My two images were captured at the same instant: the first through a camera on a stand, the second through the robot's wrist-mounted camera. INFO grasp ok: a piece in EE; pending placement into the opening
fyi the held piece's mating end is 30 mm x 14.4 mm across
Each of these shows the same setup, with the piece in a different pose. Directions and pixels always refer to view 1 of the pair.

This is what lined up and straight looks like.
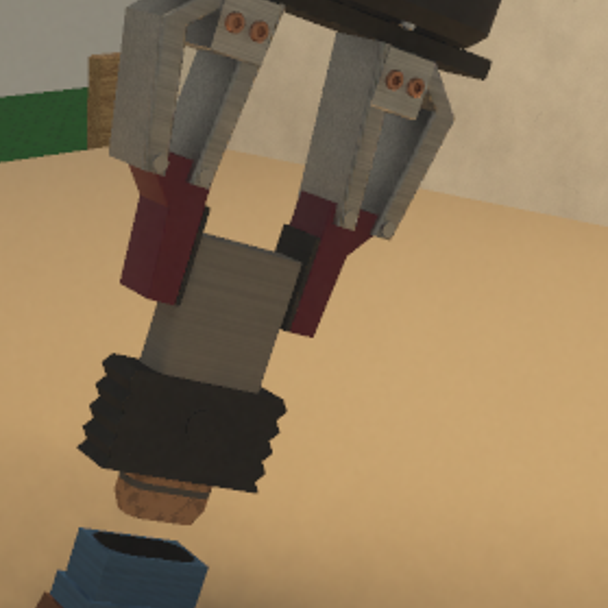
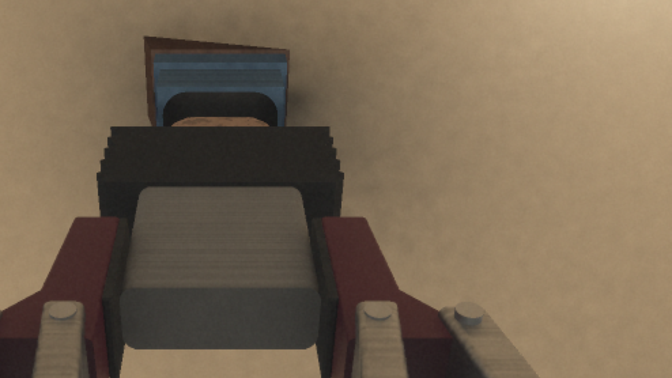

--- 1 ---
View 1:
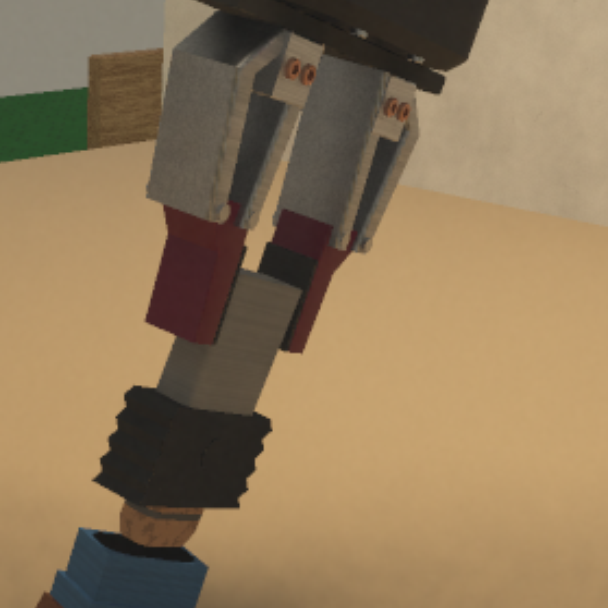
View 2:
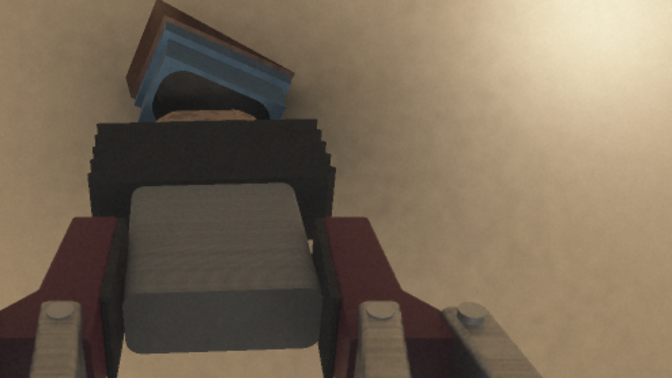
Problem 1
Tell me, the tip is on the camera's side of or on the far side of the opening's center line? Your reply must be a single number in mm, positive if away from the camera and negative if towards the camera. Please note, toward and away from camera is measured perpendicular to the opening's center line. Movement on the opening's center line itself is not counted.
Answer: -2.8
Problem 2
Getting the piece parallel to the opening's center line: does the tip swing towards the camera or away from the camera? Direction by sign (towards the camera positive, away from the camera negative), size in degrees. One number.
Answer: -2
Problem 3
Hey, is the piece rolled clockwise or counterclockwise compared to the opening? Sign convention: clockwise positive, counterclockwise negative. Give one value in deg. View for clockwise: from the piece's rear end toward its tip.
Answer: -24
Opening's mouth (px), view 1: [144, 547]
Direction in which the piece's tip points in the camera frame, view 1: [-0.34, 0.89, 0.29]
